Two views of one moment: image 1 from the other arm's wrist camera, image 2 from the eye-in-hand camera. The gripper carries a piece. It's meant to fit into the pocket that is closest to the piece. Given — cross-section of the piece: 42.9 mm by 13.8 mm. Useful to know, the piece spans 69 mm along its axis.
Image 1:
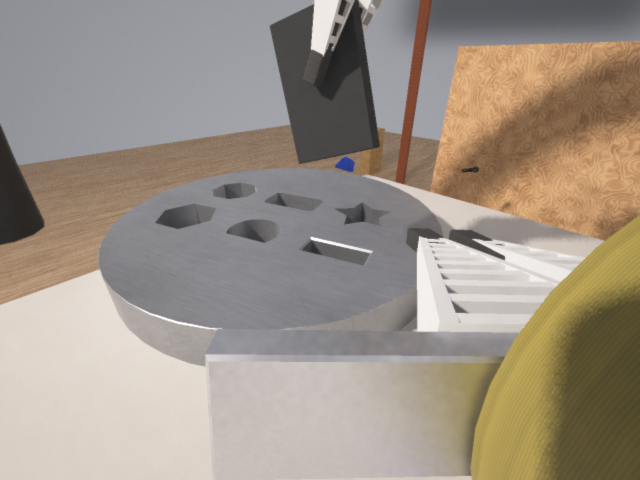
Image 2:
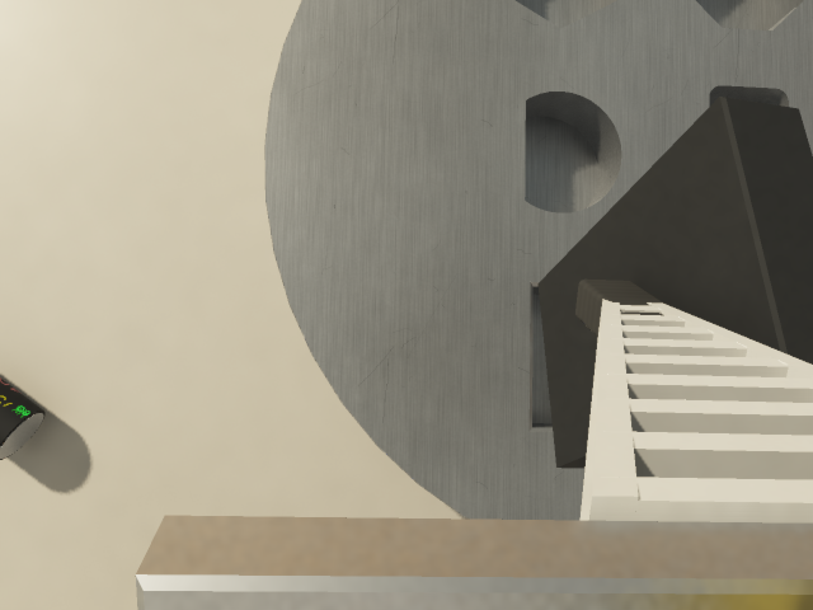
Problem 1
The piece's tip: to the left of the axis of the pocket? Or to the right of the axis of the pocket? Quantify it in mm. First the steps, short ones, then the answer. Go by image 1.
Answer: Tip at (338, 155), pocket at (335, 250)
Gap along the axis ≈ 72.1 mm
Pushed straight in, it lands at (334, 265)
Its miss has a component of 0.6 px to the left
Scale that way ≈ 1.45 px/mm
Offset = 0.6 / 1.45 = 0.4 mm
=> 0.4 mm left
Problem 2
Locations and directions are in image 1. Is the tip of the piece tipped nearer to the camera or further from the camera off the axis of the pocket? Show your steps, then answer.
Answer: If it were straight, the piece would be seen about 76° from end-on
It's seen about 90° from end-on
Its rear end leans 90 - 76 = 14° further from the camera, so its tip points nearer to the camera
=> nearer
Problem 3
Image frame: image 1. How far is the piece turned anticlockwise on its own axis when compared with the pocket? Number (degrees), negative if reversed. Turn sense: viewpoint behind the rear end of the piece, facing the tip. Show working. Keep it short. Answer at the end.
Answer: Across its tip, its midline runs from (305, 162) to (375, 148)
Matched to the pocket, that would run from (305, 162) to (375, 148)
So it's rolled about 0°
=> 0
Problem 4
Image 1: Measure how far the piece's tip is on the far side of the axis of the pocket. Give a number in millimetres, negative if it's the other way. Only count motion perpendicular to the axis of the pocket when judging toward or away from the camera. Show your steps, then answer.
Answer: Image 1: tip at (338, 155), pocket at (335, 250)
Image 2: tip at (574, 373), pocket at (559, 356)
Let g be the gap along the axis, d the offset away from image 1's camera, and s the offset to the right in image 1
s ≈ -0.4 mm
In image 1 it looks 51.4 mm out along the axis: 0.85 g + 0.53 d = 51.4
In image 2 it looks 2.7 mm out along the axis: 0.28 g + 0.93 d + 0.23 s = 2.7
Solving: g = 72.1 mm, d = -18.7 mm
=> -18.7
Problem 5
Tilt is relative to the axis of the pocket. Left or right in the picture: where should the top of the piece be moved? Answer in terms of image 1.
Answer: Right
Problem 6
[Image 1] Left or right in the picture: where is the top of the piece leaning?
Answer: Left
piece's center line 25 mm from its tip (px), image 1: (329, 107)
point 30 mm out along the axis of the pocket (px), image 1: (337, 212)
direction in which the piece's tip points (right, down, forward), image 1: [0.20, 0.95, 0.24]
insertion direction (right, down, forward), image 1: [-0.01, 0.87, 0.50]
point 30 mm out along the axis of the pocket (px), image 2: (589, 354)
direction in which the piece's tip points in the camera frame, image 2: [-0.23, 0.38, 0.90]
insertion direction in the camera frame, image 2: [-0.07, 0.10, 0.99]
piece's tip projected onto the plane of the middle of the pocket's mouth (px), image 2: (507, 373)
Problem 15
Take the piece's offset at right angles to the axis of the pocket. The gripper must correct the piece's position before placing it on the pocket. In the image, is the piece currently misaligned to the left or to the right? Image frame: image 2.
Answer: To the left
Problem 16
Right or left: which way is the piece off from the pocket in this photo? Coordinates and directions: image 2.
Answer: It's off to the left.
